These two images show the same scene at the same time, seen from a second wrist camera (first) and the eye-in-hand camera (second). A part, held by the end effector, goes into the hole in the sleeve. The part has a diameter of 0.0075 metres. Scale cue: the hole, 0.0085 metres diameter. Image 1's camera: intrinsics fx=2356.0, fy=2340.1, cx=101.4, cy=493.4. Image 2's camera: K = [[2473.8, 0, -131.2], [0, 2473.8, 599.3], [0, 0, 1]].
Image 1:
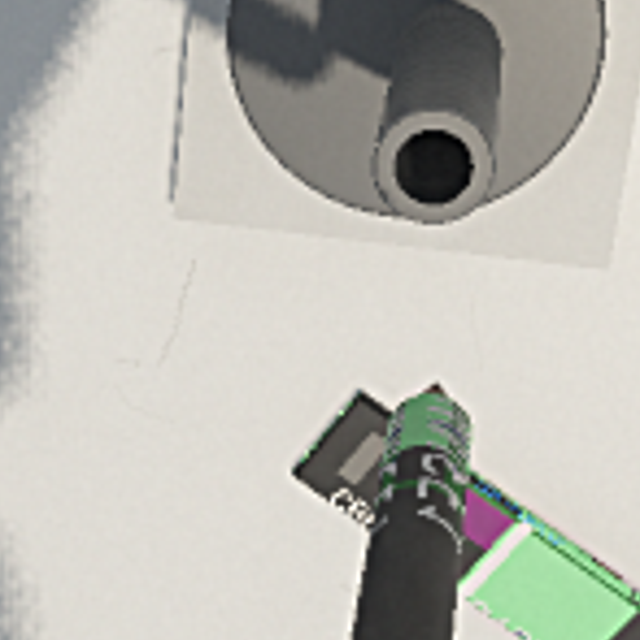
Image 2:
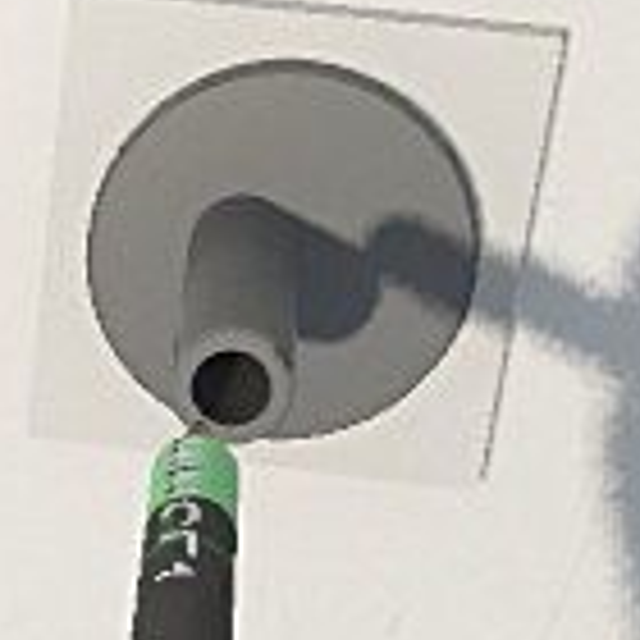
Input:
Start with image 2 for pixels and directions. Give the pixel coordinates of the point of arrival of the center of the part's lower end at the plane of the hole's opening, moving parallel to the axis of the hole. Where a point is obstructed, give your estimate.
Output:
(214, 292)
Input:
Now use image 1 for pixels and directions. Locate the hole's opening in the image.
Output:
(433, 167)
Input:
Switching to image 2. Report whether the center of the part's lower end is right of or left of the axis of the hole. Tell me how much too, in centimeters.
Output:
0.26 cm left
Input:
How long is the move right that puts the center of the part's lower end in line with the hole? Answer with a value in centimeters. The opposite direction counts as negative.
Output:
0.26
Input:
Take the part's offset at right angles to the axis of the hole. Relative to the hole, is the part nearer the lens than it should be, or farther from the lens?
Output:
Nearer
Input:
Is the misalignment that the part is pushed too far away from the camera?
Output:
No
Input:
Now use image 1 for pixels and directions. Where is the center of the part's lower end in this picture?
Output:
(436, 386)
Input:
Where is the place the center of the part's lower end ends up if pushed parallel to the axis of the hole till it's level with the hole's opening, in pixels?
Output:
(449, 259)
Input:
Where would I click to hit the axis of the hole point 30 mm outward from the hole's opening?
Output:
(420, 258)
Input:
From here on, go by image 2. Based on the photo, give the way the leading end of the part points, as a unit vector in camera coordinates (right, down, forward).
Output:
[0.15, -0.44, 0.88]
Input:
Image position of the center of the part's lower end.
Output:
(199, 423)
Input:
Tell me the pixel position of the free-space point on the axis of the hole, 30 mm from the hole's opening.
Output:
(221, 501)
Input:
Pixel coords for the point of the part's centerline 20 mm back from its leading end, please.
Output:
(192, 516)
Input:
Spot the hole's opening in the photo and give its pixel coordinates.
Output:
(231, 388)
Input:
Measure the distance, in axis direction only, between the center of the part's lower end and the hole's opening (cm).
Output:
3.69
